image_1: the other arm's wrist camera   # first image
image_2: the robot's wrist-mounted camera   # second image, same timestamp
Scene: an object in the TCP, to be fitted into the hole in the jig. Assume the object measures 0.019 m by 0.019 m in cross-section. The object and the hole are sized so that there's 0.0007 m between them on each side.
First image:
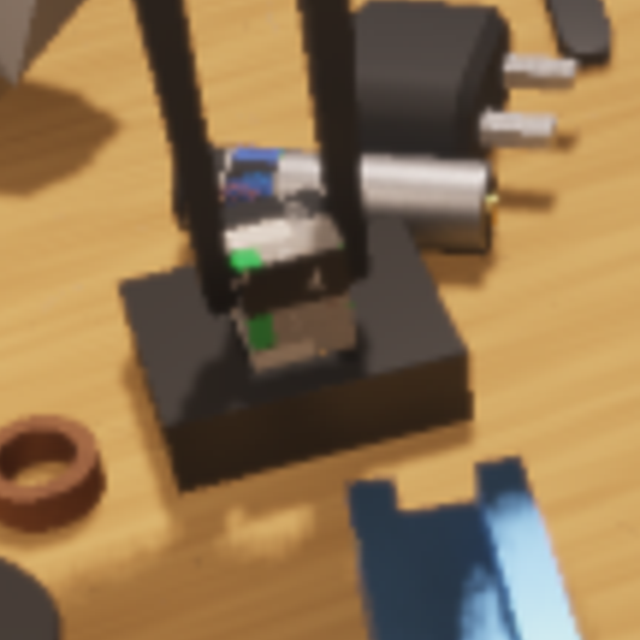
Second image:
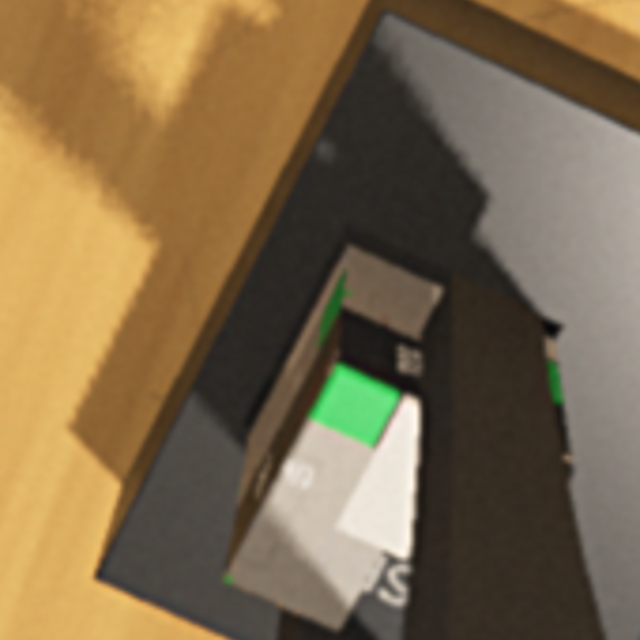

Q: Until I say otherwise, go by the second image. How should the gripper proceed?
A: It's lined up and straight, so push it straight in.
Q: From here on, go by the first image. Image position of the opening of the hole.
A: [294, 337]
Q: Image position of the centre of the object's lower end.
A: [293, 328]
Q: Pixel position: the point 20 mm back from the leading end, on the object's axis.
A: [279, 235]
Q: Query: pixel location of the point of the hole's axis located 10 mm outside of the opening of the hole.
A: [287, 292]
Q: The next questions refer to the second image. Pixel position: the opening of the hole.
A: [402, 375]
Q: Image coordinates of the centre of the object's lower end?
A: [401, 387]
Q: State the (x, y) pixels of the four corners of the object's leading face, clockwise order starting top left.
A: [349, 243], [555, 339], [452, 526], [249, 434]
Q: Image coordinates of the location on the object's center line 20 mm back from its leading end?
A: [398, 514]
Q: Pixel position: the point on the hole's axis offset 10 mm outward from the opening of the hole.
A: [400, 433]
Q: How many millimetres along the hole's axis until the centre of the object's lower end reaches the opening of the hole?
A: 2.0 mm
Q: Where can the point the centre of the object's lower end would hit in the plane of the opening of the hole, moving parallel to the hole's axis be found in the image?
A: [402, 376]
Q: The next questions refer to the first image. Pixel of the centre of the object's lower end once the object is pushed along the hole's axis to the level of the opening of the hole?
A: [294, 337]
